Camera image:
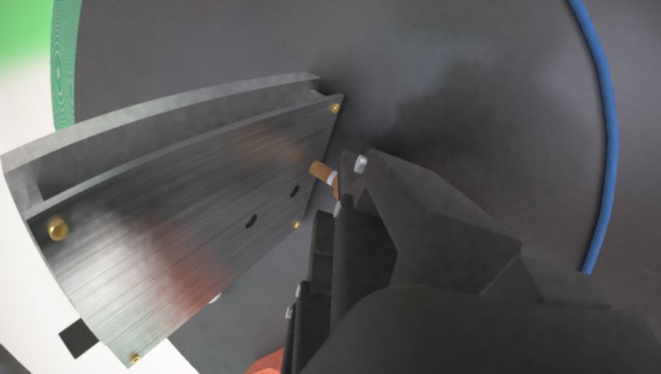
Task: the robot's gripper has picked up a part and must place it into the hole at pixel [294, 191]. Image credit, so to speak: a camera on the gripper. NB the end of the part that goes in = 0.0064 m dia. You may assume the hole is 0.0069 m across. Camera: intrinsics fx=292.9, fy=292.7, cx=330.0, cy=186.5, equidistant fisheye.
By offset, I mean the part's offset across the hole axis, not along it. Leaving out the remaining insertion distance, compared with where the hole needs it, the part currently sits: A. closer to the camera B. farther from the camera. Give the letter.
A
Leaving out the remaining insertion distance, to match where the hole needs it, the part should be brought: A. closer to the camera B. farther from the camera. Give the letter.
B
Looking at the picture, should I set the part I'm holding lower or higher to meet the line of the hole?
lower
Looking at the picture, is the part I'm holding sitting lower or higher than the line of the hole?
higher
